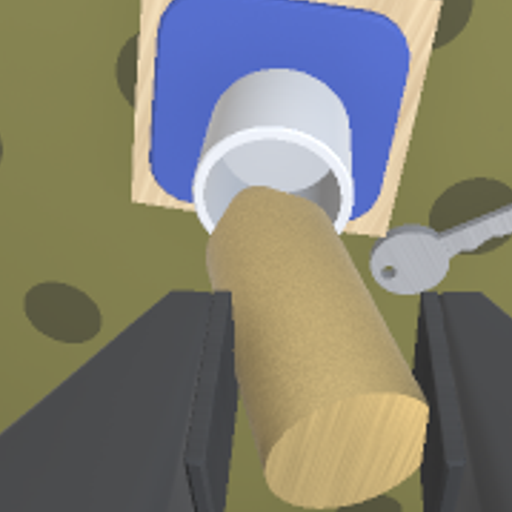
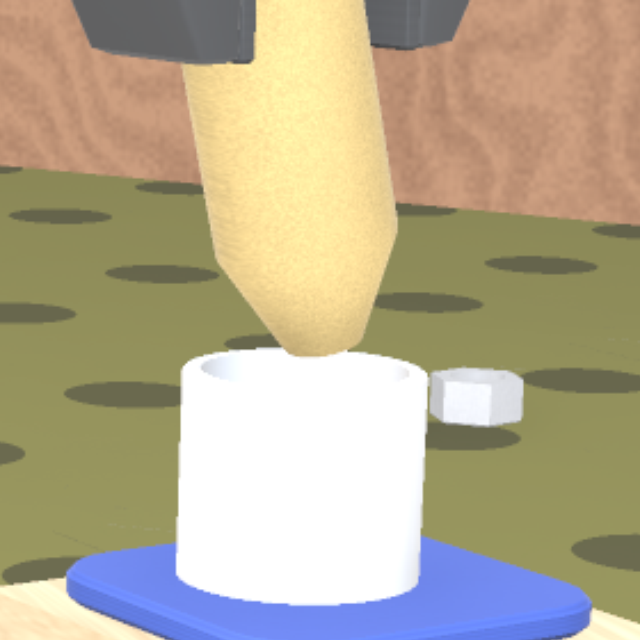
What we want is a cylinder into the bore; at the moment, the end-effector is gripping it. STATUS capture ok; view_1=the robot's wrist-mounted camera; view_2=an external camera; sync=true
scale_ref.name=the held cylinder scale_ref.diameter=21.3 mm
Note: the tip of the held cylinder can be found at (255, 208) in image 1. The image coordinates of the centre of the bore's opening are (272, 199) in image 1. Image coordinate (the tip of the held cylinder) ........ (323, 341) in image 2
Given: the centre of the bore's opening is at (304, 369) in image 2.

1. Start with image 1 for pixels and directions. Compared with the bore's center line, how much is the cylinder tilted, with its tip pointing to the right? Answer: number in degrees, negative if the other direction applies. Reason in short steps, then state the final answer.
Tip at (255, 208)
50 mm back along its center line: (340, 423)
If it were straight, that would be at (223, 436)
The difference has a component of 114.6 px to the right
At about 8.23 px/mm, that's 114.6 / 8.23 = 13.9 mm
Its tail end leans asin(13.9 / 50) = 16° that way, so its tip points to the left
Final answer: -16

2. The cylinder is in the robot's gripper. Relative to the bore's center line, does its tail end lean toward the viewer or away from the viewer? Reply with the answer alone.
toward
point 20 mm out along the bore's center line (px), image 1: (264, 270)
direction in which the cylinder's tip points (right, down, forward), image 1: [-0.26, -0.44, 0.86]
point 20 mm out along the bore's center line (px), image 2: (311, 199)
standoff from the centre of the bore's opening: 3.1 mm
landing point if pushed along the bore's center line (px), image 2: (322, 367)
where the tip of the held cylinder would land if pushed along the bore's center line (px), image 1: (256, 198)
